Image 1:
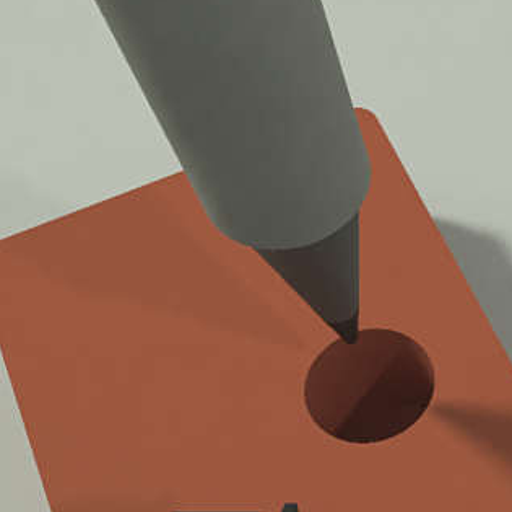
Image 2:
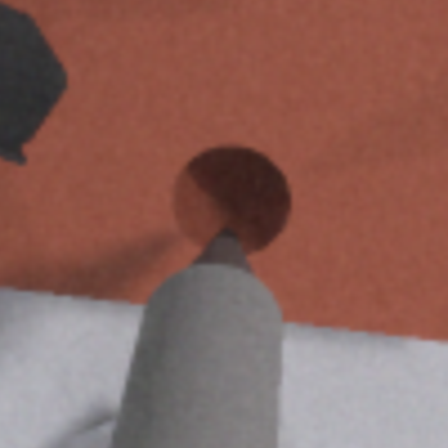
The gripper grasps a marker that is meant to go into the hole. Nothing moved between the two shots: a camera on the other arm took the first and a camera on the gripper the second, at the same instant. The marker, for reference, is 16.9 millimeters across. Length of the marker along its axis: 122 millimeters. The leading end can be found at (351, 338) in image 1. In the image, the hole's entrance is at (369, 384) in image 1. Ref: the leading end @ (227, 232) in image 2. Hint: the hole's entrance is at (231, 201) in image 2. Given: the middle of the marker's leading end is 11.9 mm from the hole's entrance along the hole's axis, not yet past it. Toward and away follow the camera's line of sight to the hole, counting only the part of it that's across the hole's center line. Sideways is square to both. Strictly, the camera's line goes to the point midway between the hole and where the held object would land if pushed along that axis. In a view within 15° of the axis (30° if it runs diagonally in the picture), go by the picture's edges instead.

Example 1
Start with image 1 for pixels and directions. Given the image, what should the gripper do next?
It's lined up and straight, so guide it straight in.
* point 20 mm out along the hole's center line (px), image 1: (337, 303)
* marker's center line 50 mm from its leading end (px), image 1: (232, 47)
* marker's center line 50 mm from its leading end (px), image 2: (201, 402)
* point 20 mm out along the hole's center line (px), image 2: (223, 254)
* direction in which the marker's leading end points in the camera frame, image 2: [0.02, -0.48, 0.88]
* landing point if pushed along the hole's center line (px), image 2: (231, 201)
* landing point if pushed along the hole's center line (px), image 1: (369, 384)
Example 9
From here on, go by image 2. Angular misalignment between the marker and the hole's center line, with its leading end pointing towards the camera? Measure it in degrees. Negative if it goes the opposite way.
0
